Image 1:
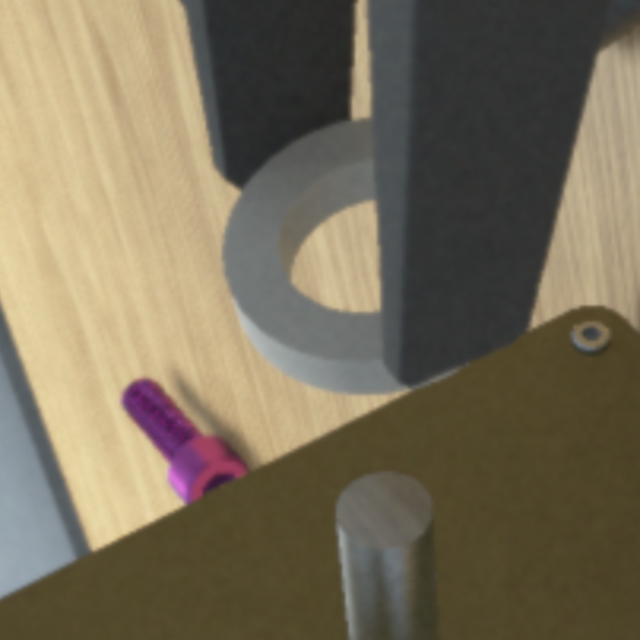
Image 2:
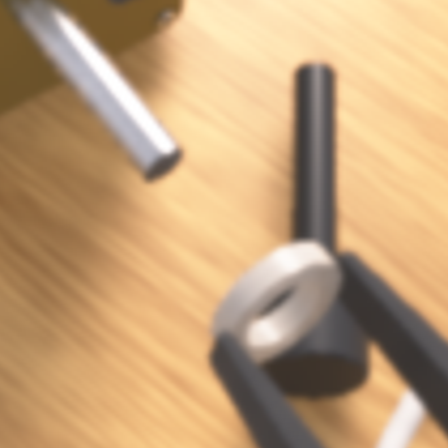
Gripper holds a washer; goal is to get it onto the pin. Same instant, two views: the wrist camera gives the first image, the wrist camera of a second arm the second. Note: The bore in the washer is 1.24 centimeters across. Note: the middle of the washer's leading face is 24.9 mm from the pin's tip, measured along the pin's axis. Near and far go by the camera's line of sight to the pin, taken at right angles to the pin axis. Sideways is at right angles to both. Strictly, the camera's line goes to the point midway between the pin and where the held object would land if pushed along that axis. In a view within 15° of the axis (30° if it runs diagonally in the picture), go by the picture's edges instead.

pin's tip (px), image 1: (384,510)
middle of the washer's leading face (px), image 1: (381,272)
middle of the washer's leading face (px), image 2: (267,294)
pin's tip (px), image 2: (164,165)
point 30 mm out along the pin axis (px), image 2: (289,318)
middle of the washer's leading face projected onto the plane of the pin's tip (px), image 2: (164,169)
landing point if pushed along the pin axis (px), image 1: (397,500)
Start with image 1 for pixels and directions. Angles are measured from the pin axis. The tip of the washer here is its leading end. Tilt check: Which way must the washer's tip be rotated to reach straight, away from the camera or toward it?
The tip must be rotated 6° toward the camera.
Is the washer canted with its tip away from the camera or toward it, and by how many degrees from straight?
Tip away from the camera, 6°
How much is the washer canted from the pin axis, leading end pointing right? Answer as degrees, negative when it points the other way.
6
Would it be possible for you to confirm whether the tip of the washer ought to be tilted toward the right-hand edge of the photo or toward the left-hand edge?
It ought to be tilted toward the left-hand edge.
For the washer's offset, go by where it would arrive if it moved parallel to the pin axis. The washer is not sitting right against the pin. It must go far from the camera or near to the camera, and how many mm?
Near to the camera, by 1 mm.
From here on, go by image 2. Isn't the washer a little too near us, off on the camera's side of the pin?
No
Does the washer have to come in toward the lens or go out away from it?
in
